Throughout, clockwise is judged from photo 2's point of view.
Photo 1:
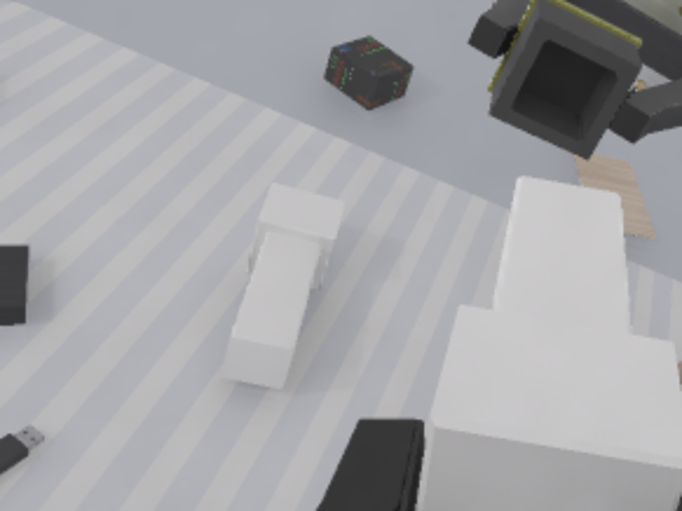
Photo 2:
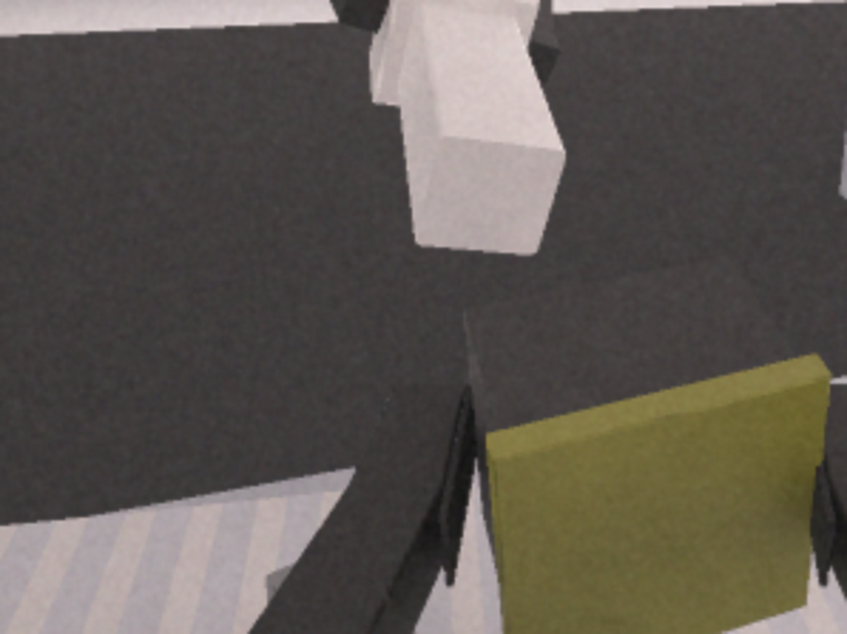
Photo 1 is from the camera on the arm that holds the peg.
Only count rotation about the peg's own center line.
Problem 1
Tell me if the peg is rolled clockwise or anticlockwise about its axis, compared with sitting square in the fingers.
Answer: anticlockwise
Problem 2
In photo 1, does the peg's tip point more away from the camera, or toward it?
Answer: away
